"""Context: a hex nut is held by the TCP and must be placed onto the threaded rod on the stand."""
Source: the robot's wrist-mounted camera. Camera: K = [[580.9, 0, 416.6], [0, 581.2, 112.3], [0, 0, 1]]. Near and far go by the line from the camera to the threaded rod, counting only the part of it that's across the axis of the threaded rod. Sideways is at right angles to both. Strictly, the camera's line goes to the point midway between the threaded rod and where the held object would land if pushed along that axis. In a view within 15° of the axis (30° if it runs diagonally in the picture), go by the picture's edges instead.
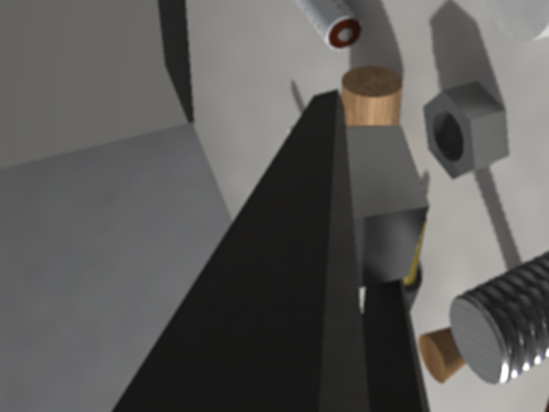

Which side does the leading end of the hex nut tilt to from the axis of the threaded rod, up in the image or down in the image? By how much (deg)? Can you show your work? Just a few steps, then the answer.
Leading end at [383, 196]
10 mm back along its center line: [343, 202]
If it were straight, that would be at [343, 210]
The difference has a component of 6.9 px up in the image
At about 4.62 px/mm, that's 6.9 / 4.62 = 1.5 mm
Its tail end leans asin(1.5 / 10) = 9° that way, so its leading end points down in the image
So: 9 degrees down
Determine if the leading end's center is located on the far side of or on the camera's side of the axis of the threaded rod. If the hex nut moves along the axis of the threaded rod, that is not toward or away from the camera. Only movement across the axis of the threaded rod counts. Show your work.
Leading end at [383, 196], threaded rod at [474, 340]
Gap along the axis ≈ 4.9 mm
Pushed straight on, it lands at [402, 189]
Its miss has a component of 7.7 px away from the camera
Scale that way ≈ 2.01 px/mm
Offset = 7.7 / 2.01 = 3.8 mm
So: Far side
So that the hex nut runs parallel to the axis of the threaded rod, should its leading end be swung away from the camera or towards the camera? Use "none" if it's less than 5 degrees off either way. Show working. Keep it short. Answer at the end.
If it were straight, the hex nut would be seen about 67° from end-on
It's seen about 60° from end-on
Its tail end leans 67 - 60 = 7° towards the camera, so its leading end points away from the camera
So: Towards
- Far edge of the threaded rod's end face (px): [456, 343]
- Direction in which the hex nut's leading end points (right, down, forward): [0.83, -0.05, 0.56]
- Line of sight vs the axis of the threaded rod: 64 degrees
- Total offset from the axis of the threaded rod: 35.6 mm
